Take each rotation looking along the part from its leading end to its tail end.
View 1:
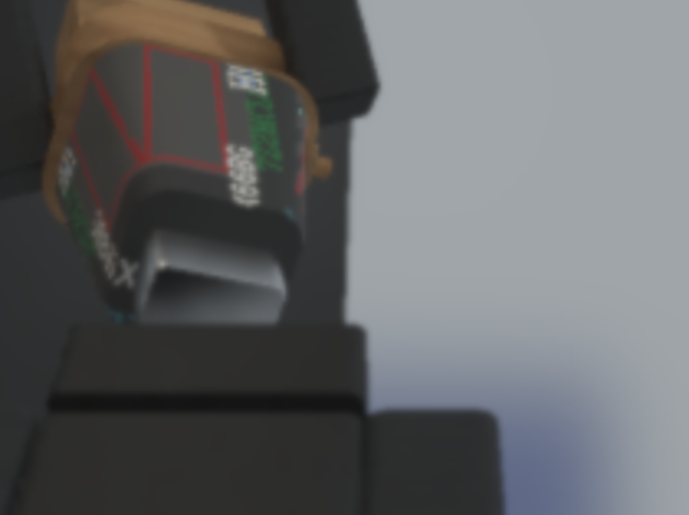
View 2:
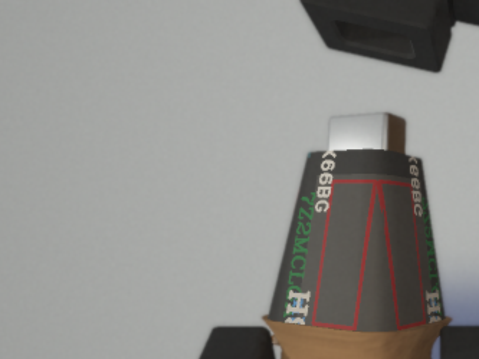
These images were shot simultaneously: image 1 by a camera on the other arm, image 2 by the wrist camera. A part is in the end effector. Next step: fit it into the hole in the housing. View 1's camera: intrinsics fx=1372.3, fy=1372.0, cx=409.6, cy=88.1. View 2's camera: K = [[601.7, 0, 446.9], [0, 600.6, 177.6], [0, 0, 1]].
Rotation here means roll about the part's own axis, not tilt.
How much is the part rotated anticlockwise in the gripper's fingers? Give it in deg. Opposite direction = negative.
-27
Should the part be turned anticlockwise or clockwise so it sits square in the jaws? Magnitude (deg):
anticlockwise, 27 deg
